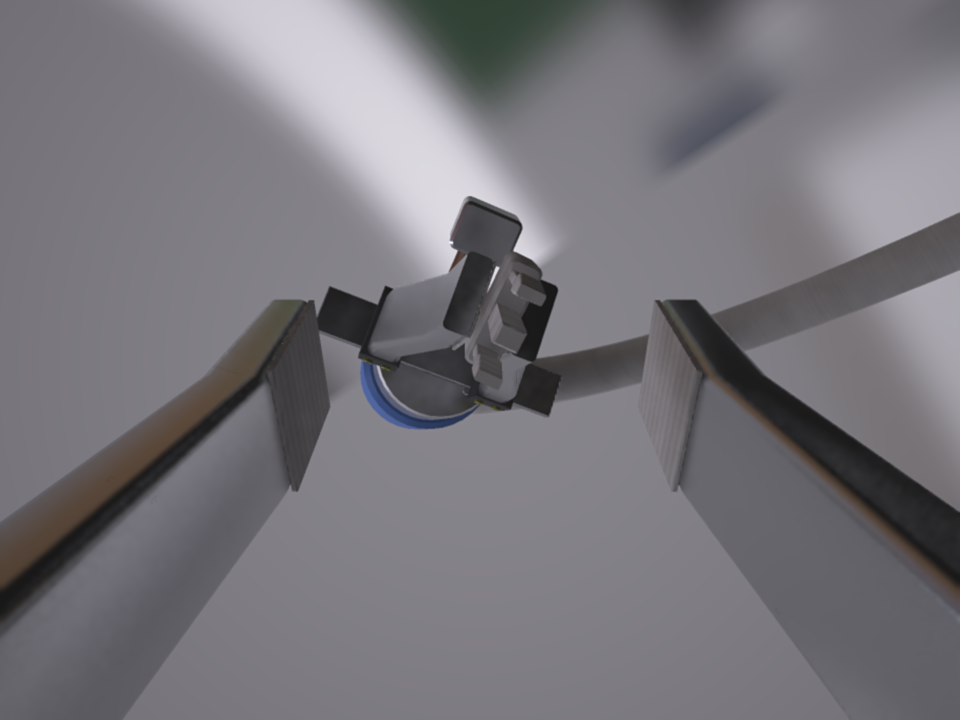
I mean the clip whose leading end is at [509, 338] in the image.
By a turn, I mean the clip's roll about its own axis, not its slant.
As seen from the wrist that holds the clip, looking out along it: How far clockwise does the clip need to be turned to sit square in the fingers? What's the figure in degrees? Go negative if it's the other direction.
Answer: 3

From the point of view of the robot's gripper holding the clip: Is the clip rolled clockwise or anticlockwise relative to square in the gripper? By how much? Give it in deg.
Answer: anticlockwise, 3°

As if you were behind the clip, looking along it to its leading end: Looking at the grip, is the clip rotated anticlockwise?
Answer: yes
